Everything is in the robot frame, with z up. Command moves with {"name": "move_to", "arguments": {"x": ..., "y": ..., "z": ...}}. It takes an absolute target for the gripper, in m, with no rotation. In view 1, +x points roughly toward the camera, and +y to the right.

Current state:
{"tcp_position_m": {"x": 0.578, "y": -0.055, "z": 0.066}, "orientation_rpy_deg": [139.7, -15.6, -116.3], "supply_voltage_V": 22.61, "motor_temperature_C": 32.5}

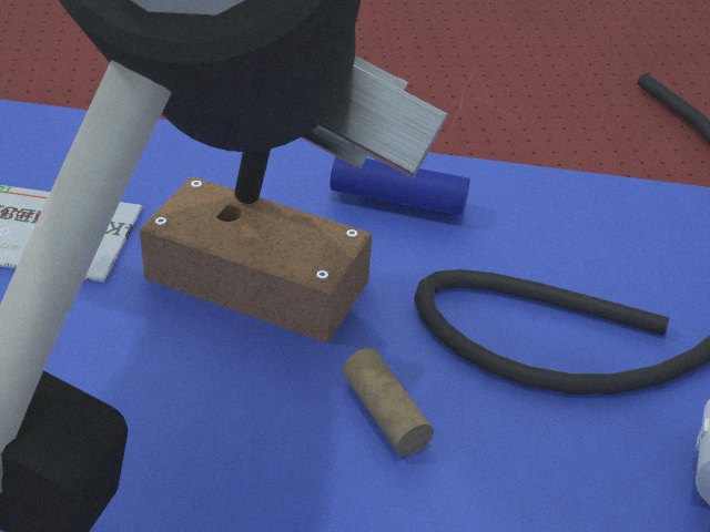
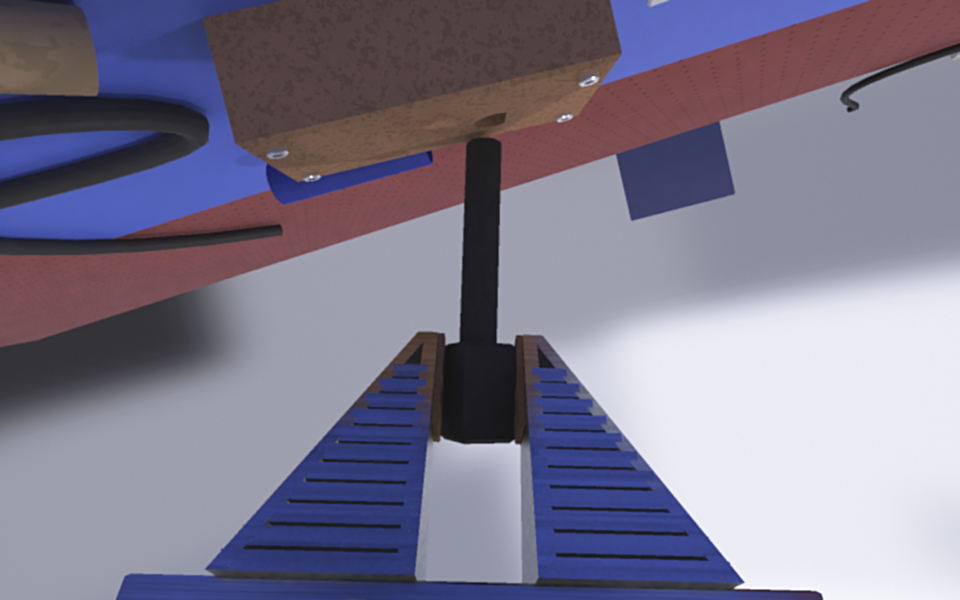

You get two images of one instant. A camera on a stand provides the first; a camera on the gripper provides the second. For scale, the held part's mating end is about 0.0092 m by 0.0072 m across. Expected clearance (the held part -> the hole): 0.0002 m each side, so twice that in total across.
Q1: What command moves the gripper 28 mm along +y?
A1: {"name": "move_to", "arguments": {"x": 0.578, "y": -0.027, "z": 0.066}}

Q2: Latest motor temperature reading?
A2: 32.5 C
